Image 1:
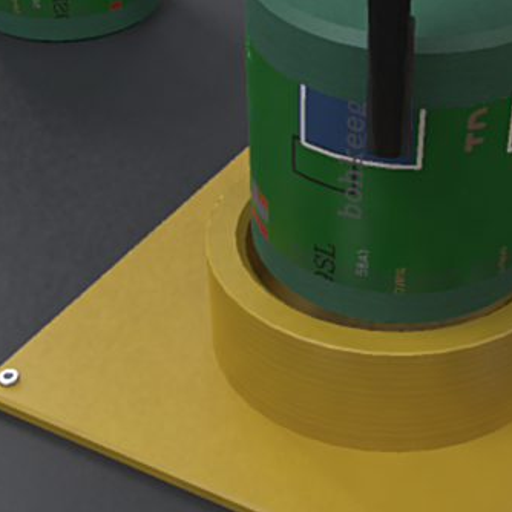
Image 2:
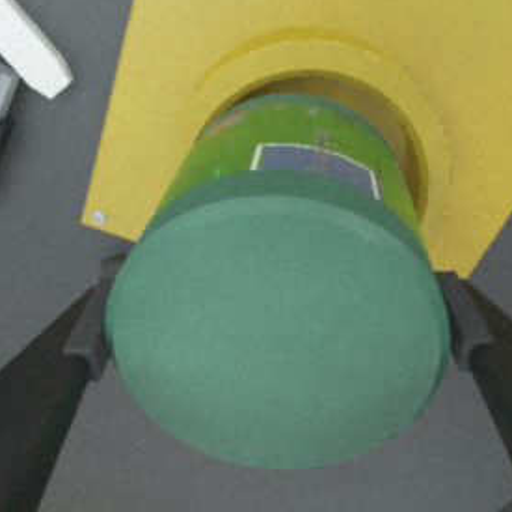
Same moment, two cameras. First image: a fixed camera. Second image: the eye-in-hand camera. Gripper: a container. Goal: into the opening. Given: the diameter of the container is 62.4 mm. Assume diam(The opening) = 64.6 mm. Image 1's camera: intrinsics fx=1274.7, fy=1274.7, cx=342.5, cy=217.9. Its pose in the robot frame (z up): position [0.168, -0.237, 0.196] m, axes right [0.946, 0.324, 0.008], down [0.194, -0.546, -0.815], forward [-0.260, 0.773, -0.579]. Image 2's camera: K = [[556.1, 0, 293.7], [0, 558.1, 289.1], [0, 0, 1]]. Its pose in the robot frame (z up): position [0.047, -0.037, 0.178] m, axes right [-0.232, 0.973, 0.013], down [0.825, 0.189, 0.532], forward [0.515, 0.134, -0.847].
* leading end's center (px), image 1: x=396, y=231
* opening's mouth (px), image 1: x=391, y=230
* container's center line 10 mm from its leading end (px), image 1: x=398, y=194
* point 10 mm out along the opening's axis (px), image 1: x=392, y=193
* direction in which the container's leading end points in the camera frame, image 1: [-0.02, 0.78, 0.62]
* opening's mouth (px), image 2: x=307, y=197
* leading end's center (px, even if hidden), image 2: x=292, y=206
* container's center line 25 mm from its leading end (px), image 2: x=287, y=251
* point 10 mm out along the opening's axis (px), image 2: x=308, y=212
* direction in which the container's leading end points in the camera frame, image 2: [0.04, -0.55, 0.84]
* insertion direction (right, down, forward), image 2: [-0.01, -0.53, 0.85]
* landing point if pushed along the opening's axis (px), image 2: x=291, y=202
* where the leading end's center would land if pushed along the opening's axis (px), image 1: x=395, y=242

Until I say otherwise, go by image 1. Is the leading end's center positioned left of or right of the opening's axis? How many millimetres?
1.1 mm right

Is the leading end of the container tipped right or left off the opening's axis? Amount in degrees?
0.9° left

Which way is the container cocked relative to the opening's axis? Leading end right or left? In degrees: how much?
0.9° left

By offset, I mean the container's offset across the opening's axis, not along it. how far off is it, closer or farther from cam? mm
closer, 4.3 mm

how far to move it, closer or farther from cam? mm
farther, 4.3 mm

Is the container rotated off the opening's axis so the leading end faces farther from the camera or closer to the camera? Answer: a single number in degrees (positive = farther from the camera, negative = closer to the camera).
3.2

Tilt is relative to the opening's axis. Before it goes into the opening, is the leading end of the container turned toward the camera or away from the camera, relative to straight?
away
